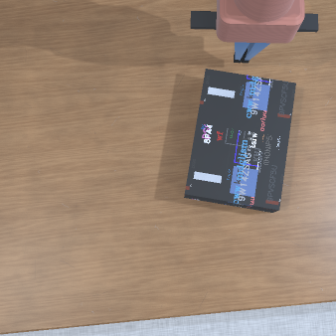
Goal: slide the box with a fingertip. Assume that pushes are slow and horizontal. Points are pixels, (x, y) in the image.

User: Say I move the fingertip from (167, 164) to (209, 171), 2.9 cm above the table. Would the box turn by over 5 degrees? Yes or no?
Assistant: Yes

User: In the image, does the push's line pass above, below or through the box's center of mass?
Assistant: Below it

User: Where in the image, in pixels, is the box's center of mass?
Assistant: (239, 141)

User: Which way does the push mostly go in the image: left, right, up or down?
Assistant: right
